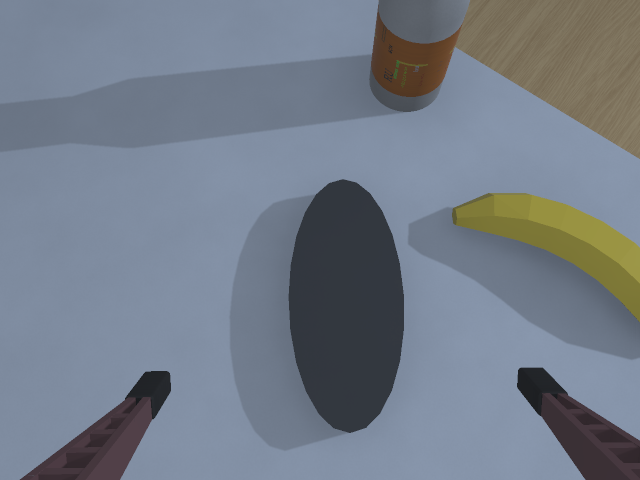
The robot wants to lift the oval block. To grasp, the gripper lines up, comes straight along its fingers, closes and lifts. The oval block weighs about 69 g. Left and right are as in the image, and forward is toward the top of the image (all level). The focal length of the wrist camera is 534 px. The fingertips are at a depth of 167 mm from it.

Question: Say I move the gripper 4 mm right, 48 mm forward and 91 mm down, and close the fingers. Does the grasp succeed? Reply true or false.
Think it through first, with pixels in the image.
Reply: Open fingertips: (237, 296) and (452, 294)
Their height above the table: 7 mm
Way in: clear.
The fingers overlap it by 9 mm from their tips.
Width at the pads: 56 mm
Once gripped, the pads press on it head-on.
Weight: about 69 g
Center of mass: (345, 299)
The pads can hold that.
Answer: true
